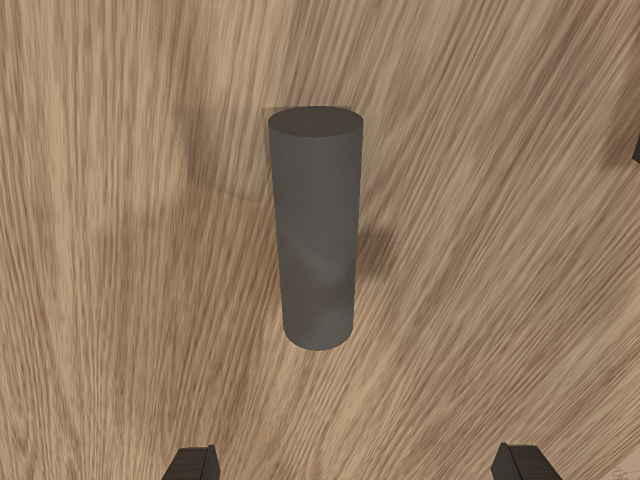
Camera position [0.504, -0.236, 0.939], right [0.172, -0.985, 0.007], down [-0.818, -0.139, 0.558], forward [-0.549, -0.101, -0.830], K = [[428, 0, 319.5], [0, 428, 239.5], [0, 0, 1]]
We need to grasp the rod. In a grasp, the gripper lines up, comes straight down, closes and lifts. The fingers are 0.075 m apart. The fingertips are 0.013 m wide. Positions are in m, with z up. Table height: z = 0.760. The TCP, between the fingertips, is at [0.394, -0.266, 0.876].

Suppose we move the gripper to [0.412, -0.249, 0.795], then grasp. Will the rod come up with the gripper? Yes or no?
No

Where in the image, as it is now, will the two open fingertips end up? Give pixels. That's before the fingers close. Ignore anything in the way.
[216, 233] and [403, 232]
